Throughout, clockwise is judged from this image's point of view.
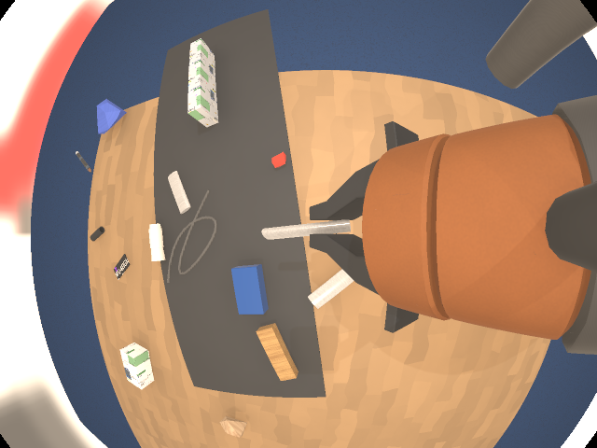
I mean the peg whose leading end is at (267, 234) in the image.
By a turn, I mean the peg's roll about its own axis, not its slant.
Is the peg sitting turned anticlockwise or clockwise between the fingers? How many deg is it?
Clockwise, 12°
